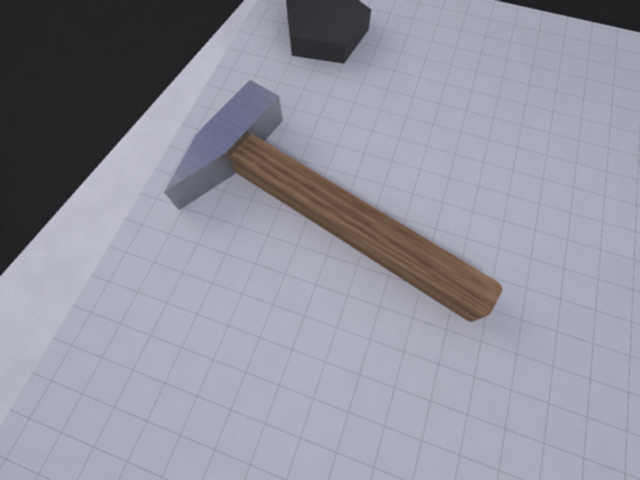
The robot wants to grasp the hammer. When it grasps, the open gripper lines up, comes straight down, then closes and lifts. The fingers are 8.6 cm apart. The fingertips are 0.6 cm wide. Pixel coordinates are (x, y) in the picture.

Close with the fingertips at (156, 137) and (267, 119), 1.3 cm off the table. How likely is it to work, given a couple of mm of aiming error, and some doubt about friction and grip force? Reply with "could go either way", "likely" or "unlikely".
unlikely
